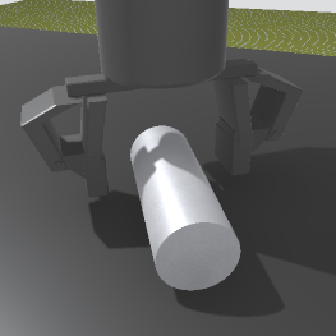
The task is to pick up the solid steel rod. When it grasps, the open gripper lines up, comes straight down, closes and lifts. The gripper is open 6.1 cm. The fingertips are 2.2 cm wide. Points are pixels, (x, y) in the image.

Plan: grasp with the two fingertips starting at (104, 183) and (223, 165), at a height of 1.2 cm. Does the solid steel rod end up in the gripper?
Yes.
